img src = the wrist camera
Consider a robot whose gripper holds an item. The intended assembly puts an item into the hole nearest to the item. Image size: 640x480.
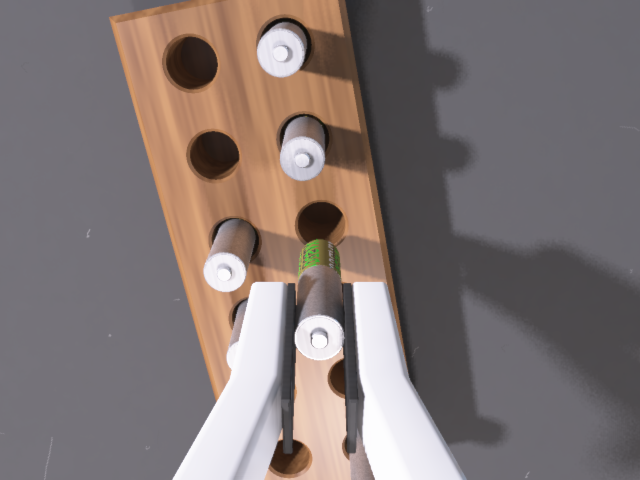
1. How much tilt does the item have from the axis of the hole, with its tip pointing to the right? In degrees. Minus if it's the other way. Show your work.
Tip at [319, 257]
30 mm back along its center line: [319, 308]
If it were straight, that would be at [319, 306]
The difference has a component of 0.3 px to the left
At about 4.5 px/mm, that's 0.3 / 4.5 = 0.1 mm
Its back end leans asin(0.1 / 30) = 0° that way
Answer: 0
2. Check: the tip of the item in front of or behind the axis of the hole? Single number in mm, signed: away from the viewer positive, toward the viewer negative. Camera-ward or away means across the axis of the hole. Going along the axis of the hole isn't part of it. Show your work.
Tip at [319, 257], hole at [321, 225]
Gap along the axis ≈ 9.2 mm
Pushed straight in, it lands at [319, 245]
Its miss has a component of 19.7 px away from the viewer
Scale that way ≈ 3.46 px/mm
Offset = 19.7 / 3.46 = 5.7 mm
Answer: 5.7
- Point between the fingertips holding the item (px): [319, 308]
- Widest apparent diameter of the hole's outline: 48 px
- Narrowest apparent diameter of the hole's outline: 45 px
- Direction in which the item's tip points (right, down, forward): [0.00, -0.35, 0.94]
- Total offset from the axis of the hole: 5.7 mm
